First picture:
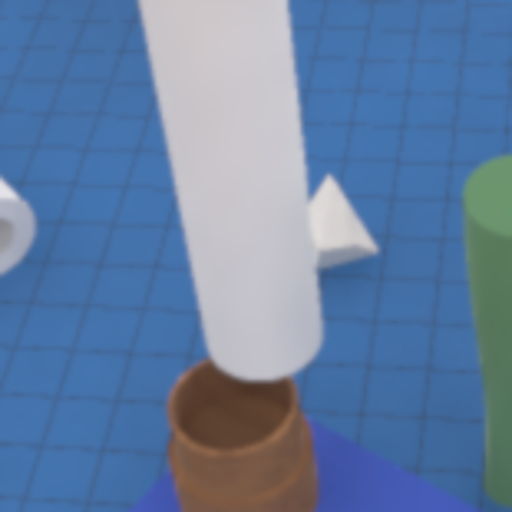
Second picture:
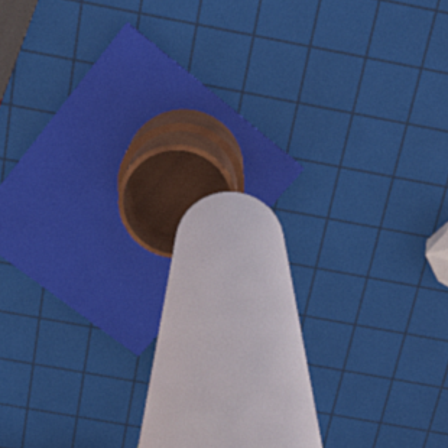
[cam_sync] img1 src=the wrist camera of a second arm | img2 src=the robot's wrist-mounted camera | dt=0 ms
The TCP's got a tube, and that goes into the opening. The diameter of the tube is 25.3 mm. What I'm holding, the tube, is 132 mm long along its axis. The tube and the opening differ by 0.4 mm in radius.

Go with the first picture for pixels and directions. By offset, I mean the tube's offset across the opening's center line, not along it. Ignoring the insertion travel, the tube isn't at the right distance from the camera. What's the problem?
It's too far from the camera.
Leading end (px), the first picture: (264, 335)
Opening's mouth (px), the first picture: (232, 401)
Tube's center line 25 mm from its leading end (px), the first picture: (252, 256)
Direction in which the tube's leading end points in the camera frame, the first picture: [0.04, 0.68, 0.73]
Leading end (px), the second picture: (229, 243)
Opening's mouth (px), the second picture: (177, 203)
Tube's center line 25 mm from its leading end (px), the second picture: (229, 283)
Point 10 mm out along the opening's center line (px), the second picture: (175, 215)
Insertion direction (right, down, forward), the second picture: [0.00, -0.32, 0.95]
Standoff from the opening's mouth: 6.5 mm
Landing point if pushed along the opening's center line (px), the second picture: (229, 235)
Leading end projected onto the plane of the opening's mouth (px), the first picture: (267, 354)
